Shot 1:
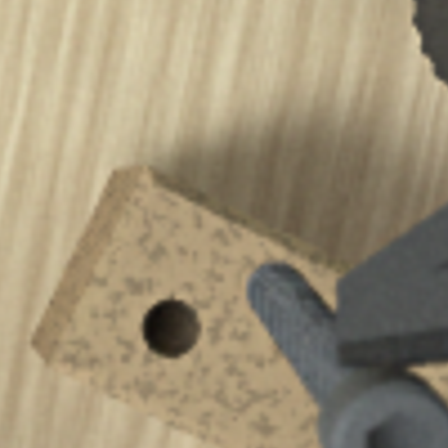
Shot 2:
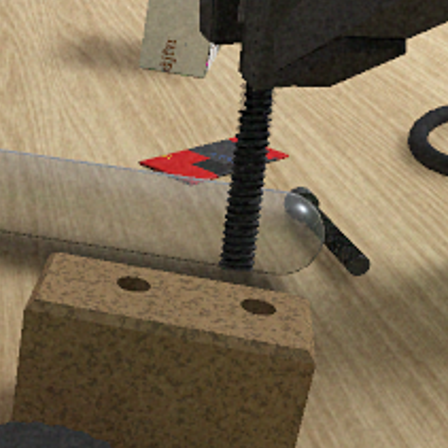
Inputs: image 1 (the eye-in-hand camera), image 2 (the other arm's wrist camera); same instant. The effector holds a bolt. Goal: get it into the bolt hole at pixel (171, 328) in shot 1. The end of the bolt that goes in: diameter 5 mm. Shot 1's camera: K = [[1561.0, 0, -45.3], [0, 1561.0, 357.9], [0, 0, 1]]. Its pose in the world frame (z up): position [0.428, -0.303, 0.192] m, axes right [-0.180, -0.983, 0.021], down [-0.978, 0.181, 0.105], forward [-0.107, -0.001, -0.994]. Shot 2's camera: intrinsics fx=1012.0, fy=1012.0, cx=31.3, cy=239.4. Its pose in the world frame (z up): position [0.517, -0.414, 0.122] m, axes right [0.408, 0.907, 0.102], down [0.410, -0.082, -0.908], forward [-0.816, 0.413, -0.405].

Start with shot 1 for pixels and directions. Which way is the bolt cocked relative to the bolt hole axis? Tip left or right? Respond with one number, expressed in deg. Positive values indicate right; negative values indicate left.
+1.3

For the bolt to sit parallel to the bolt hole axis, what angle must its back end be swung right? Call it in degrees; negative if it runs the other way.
+1.3

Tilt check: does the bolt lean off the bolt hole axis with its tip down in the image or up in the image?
up

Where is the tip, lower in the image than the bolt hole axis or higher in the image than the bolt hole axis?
higher

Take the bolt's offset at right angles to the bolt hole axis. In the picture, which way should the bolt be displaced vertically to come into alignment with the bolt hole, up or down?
Down

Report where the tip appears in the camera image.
(274, 288)

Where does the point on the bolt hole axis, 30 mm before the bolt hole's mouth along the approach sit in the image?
(240, 366)

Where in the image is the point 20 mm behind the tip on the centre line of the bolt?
(329, 359)

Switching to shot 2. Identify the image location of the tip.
(235, 268)

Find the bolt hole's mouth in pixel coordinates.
(258, 307)

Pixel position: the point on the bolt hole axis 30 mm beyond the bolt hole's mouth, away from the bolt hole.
(300, 112)

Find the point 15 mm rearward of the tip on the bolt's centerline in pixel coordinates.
(249, 162)

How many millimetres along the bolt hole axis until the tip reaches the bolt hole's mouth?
8 mm

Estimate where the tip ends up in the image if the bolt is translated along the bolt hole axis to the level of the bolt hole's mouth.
(225, 321)

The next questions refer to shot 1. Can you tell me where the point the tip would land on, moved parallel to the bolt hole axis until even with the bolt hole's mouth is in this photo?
(252, 283)

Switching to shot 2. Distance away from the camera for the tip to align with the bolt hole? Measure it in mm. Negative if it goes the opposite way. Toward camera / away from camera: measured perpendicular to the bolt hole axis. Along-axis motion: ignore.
+7

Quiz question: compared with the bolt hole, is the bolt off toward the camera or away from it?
Toward it
